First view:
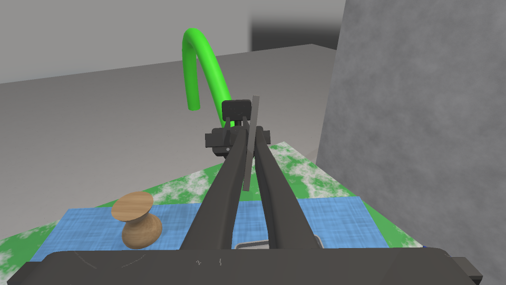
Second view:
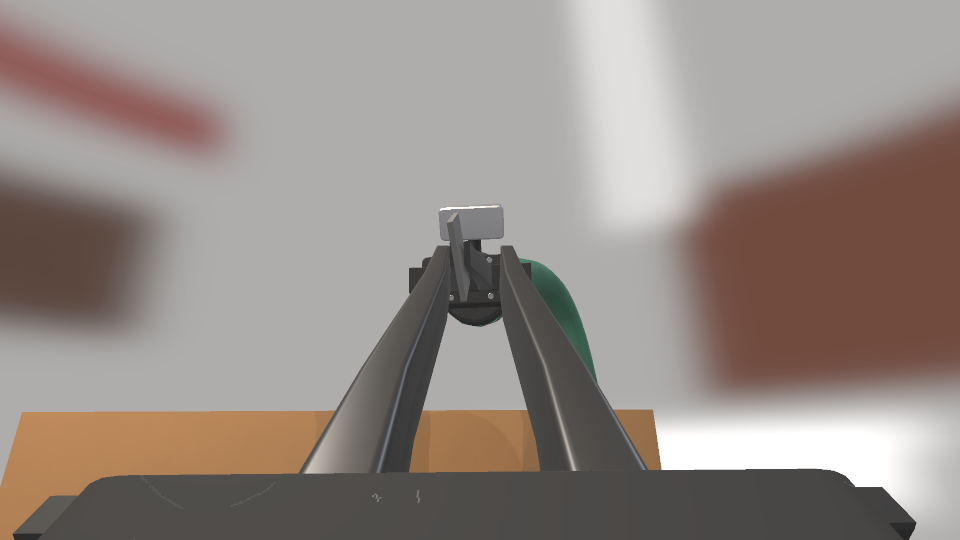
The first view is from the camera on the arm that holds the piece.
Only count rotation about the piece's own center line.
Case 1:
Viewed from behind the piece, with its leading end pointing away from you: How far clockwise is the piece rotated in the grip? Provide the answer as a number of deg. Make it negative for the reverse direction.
6

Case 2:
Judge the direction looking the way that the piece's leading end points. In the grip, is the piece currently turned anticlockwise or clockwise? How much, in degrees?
6 degrees clockwise

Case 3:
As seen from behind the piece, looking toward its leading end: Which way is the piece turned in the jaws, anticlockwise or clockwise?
Clockwise
